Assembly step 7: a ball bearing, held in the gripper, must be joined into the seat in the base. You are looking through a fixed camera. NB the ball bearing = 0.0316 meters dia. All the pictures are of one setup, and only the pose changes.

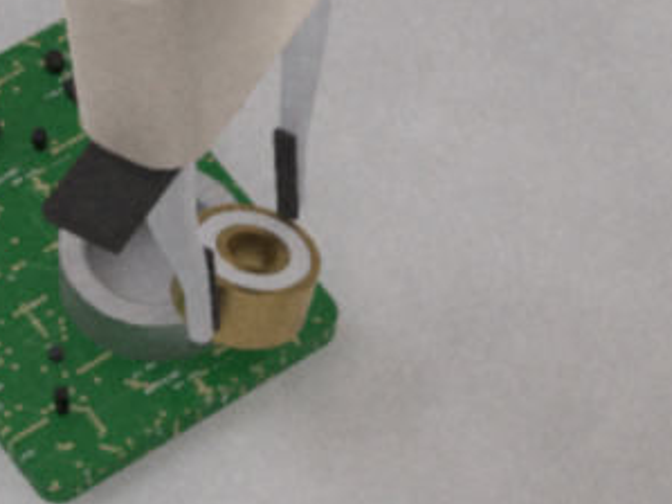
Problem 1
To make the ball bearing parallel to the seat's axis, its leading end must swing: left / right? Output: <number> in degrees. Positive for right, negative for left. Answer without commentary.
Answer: 10
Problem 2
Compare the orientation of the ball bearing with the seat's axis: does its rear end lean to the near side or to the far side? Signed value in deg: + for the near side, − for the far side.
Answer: -18

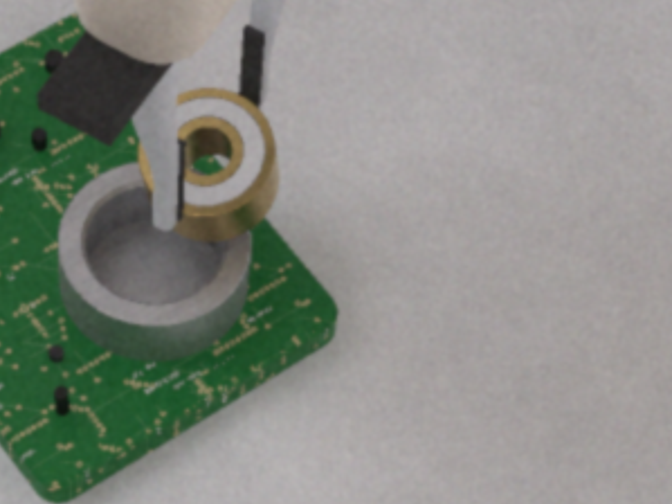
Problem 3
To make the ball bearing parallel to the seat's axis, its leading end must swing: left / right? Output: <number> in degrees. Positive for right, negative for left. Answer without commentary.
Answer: -6
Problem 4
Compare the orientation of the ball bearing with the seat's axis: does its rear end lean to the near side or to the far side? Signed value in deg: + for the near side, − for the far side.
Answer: 11

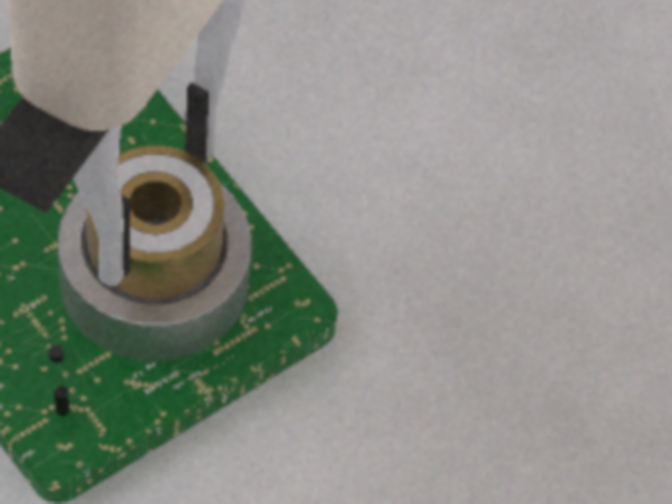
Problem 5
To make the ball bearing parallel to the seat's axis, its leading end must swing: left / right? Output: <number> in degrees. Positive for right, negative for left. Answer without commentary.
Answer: 0
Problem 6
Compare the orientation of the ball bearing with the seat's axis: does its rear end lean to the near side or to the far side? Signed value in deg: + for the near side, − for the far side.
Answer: 0

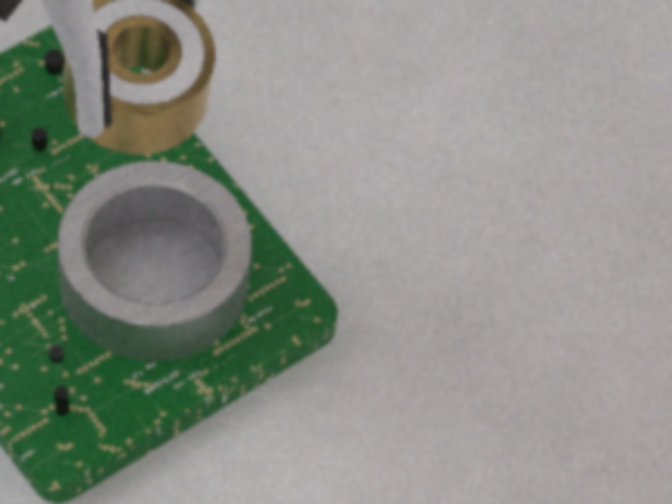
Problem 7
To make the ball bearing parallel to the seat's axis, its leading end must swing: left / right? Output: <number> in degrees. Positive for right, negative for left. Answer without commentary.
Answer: 4
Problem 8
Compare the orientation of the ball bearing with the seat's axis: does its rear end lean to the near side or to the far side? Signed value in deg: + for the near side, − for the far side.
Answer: 2

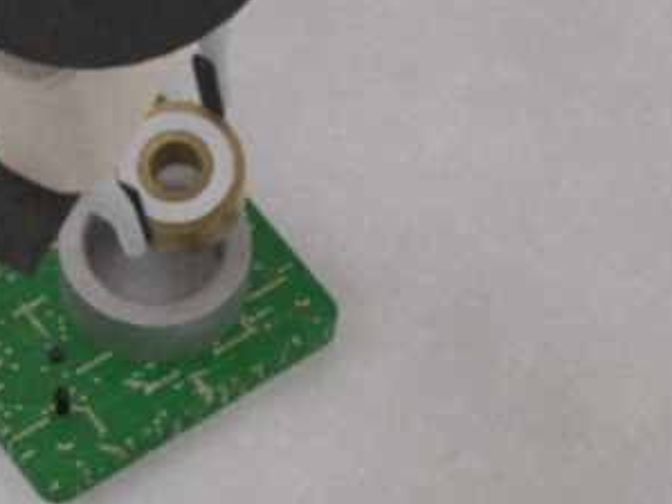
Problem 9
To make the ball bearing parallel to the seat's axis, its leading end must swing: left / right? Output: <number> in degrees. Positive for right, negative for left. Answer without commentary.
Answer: -3
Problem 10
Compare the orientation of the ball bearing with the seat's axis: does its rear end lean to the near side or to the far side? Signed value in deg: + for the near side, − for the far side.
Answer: 15

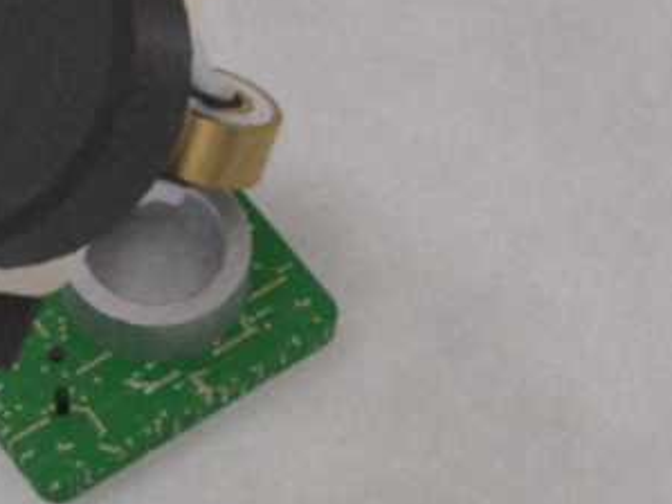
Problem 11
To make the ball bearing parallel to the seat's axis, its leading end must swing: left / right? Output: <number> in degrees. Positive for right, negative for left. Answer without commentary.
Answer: 16
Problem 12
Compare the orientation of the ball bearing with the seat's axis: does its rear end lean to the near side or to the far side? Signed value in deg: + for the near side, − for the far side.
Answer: -31

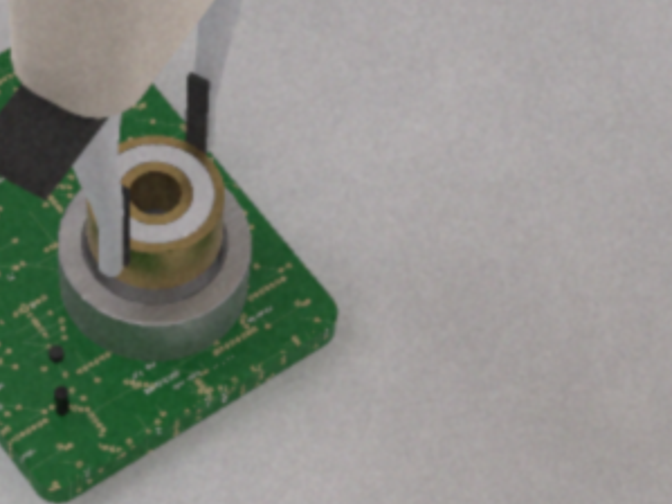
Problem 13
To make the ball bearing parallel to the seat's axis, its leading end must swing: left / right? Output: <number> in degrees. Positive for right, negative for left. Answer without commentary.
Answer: 0
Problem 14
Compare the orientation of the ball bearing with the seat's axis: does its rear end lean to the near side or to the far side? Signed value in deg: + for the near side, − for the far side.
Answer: 0

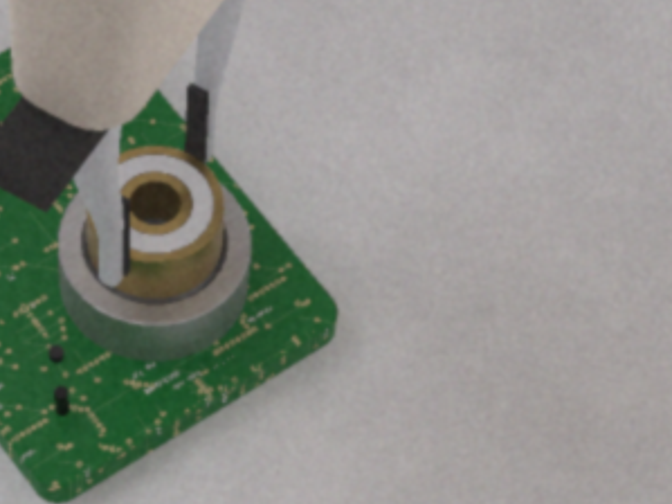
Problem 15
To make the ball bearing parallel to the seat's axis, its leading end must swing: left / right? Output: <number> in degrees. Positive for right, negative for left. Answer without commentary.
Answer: 0
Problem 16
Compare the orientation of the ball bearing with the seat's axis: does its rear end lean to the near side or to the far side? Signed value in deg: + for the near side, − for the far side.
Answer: 0
